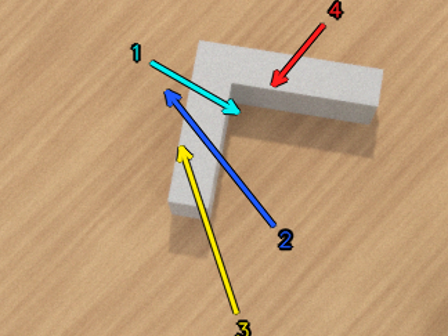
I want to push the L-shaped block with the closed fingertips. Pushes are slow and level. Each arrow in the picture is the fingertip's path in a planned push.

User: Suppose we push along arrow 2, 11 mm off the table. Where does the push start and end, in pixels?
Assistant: From [273, 225] to [167, 92]

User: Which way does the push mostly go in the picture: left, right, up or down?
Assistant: up

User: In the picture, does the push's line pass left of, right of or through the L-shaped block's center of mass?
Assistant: Left of it

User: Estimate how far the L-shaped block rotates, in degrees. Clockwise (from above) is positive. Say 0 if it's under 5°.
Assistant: 48
